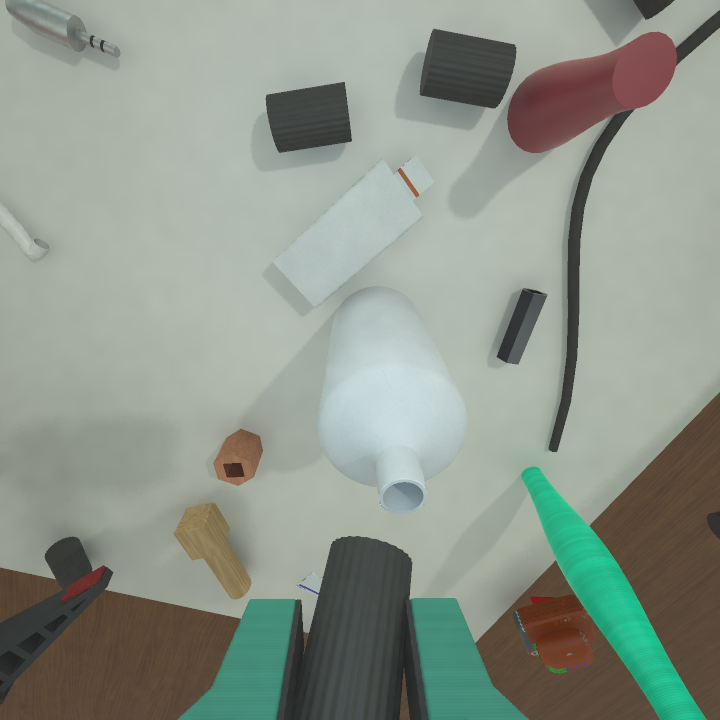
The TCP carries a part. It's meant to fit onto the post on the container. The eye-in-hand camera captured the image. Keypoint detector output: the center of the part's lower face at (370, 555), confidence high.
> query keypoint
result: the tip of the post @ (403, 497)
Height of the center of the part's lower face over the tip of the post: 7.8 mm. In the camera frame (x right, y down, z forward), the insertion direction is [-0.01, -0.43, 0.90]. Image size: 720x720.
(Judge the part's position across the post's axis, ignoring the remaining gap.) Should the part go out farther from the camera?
No
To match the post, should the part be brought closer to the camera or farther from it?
Closer
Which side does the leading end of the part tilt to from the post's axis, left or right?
Right
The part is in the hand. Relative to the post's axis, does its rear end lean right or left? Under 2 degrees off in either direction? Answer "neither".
Left
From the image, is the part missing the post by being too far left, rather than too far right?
Yes
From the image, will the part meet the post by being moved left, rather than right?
No
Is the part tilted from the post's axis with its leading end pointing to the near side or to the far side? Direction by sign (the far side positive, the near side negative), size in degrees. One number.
-15
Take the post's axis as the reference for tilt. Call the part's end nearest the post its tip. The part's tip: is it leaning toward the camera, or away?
toward
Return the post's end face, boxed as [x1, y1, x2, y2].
[378, 478, 427, 515]
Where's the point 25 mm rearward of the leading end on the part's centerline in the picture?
(346, 705)
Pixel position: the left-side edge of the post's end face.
(378, 499)
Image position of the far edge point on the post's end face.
(404, 514)
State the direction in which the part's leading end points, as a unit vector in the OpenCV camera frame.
[0.20, -0.65, 0.73]
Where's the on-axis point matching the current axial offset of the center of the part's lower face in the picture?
(407, 525)
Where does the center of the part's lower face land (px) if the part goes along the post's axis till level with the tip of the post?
(369, 525)
